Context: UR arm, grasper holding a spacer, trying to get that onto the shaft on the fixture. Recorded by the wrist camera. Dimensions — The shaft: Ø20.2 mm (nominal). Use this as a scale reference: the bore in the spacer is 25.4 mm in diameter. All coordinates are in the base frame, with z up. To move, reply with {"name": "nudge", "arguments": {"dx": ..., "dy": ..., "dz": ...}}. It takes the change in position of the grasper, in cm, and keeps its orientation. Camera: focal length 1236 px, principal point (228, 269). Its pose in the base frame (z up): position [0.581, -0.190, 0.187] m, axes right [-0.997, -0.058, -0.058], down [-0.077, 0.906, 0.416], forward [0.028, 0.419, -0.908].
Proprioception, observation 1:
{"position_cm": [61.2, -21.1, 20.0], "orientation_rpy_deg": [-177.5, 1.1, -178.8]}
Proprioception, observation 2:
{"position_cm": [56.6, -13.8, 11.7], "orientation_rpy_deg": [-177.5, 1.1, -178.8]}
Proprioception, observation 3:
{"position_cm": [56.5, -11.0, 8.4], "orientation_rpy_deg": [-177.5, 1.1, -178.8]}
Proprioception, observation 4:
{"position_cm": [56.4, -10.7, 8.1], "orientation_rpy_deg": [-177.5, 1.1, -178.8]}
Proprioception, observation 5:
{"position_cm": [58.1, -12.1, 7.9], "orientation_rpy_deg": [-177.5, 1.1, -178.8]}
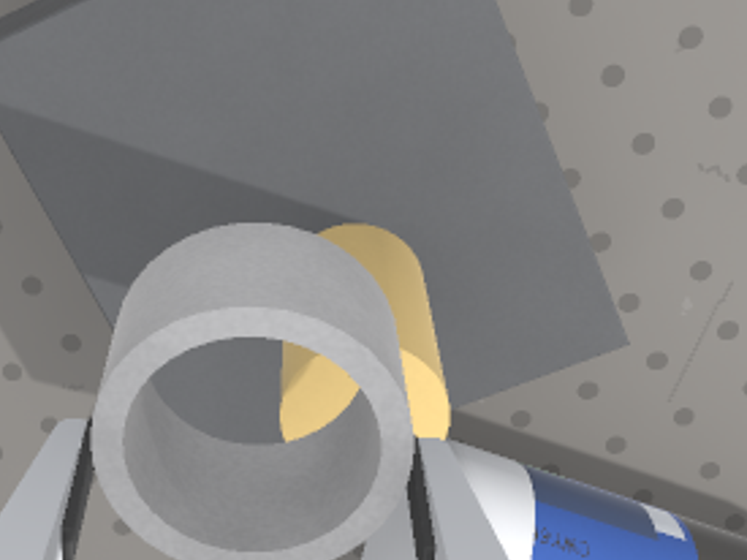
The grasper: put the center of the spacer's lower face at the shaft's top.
{"name": "nudge", "arguments": {"dx": -1.4, "dy": 1.1, "dz": -0.5}}
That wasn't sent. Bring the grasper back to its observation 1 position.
{"name": "nudge", "arguments": {"dx": 3.1, "dy": -9.0, "dz": 12.1}}
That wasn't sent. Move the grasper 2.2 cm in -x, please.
{"name": "nudge", "arguments": {"dx": -2.2, "dy": 0.0, "dz": 0.0}}
